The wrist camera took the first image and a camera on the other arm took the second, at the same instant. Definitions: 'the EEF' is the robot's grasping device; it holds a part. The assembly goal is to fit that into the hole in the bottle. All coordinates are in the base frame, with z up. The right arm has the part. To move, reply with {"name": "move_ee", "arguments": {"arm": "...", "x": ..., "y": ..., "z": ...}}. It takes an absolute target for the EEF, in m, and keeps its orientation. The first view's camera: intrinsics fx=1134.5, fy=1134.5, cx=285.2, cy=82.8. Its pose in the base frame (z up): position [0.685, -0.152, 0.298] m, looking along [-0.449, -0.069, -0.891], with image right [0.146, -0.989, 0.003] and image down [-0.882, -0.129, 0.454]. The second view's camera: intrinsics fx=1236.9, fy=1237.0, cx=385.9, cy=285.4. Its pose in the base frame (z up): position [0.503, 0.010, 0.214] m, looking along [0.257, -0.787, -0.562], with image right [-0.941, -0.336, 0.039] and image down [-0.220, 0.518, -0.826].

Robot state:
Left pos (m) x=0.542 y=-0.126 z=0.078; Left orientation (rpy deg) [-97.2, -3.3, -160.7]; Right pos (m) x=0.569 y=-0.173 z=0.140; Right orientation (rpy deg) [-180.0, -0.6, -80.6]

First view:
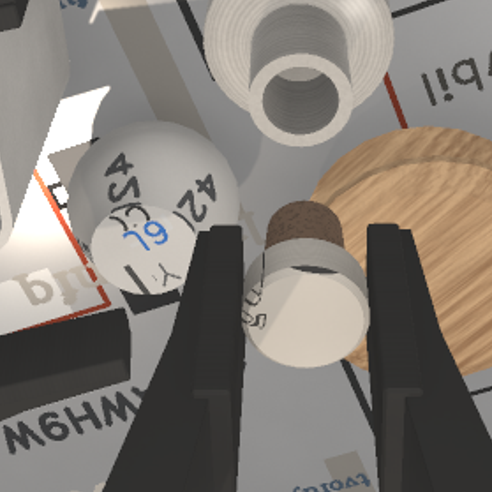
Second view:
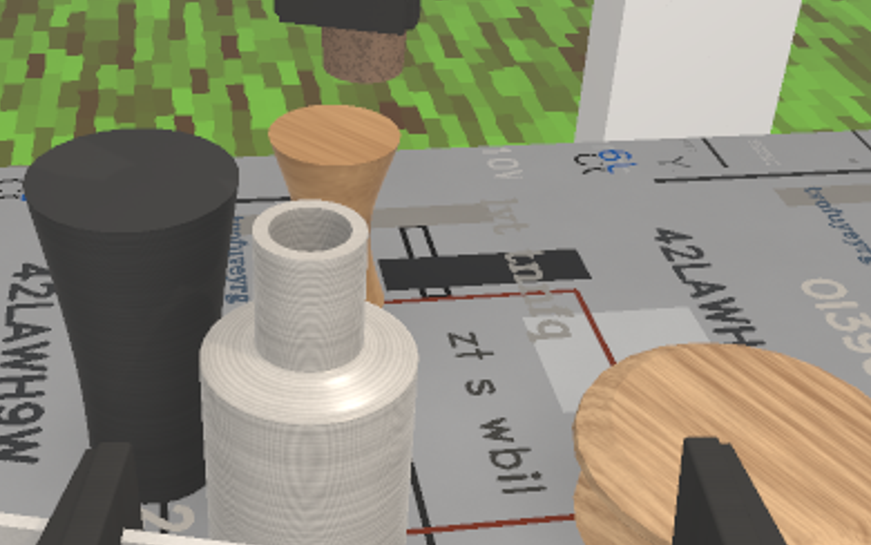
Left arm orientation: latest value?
[-97.2, -3.3, -160.7]
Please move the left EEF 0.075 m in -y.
{"name": "move_ee", "arguments": {"arm": "left", "x": 0.542, "y": -0.201, "z": 0.078}}
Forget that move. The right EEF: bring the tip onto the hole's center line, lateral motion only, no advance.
{"name": "move_ee", "arguments": {"arm": "right", "x": 0.578, "y": -0.171, "z": 0.140}}
